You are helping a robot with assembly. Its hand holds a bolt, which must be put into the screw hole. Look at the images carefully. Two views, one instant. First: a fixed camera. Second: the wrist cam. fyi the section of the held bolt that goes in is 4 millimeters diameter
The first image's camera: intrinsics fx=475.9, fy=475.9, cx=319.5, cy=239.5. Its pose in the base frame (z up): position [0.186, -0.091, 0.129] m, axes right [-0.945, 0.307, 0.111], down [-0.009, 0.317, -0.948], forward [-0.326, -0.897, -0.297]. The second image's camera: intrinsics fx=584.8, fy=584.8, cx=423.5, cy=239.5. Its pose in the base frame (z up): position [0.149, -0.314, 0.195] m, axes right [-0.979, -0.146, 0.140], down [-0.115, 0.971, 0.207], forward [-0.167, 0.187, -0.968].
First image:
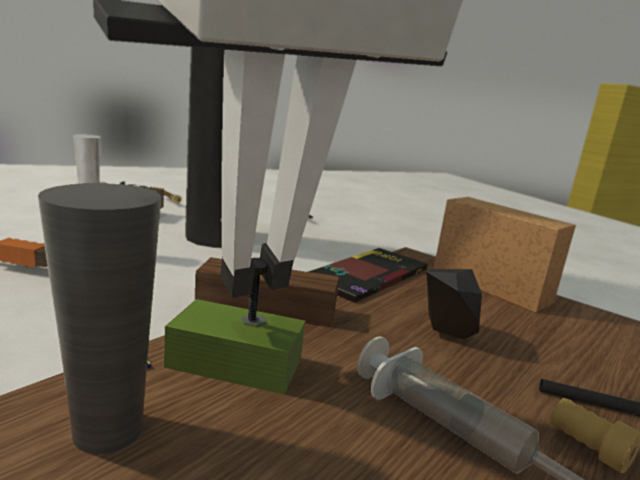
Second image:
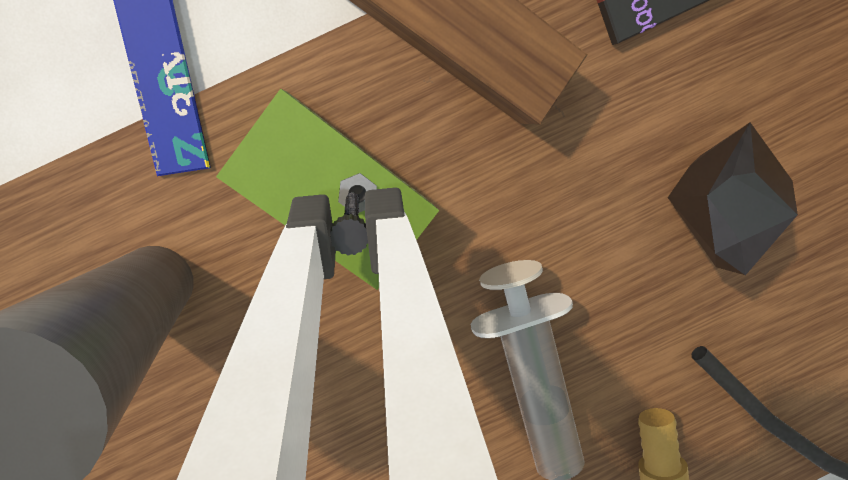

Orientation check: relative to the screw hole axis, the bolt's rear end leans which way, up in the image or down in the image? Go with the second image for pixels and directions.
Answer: down
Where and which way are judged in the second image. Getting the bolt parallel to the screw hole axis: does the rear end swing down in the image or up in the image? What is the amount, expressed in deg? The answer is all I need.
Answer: up, 9.7°
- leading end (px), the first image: [251, 319]
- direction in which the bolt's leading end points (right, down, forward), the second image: [-0.09, -0.37, 0.92]
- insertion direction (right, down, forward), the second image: [-0.14, -0.21, 0.97]
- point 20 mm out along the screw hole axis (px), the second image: [359, 204]
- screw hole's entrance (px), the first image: [253, 319]
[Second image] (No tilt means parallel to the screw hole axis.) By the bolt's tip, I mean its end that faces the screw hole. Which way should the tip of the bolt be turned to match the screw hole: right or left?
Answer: Left
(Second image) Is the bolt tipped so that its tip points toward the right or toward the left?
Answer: Its tip points toward the right.
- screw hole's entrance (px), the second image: [357, 194]
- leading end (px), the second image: [352, 198]
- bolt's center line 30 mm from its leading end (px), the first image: [256, 264]
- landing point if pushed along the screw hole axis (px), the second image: [352, 198]
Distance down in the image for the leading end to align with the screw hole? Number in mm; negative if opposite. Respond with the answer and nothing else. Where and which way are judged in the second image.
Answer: -1.2
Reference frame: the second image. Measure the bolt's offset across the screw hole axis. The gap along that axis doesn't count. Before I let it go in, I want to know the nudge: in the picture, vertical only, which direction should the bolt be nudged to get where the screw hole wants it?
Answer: Up
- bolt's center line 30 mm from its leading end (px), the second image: [349, 235]
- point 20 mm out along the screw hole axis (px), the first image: [256, 280]
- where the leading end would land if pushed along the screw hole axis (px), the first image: [251, 320]
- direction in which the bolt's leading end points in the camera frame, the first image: [-0.14, 0.88, 0.46]
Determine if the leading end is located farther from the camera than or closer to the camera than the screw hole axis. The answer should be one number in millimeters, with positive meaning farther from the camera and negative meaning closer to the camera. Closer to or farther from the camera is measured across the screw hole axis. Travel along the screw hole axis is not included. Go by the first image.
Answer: -1.6
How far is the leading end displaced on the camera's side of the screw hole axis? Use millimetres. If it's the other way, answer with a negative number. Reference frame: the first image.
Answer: 1.6
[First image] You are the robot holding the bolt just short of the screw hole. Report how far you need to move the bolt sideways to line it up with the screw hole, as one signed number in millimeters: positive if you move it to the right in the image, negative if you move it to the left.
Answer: +0.9 mm
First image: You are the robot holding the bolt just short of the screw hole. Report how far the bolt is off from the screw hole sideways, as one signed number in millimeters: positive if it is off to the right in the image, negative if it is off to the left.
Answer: -0.9 mm
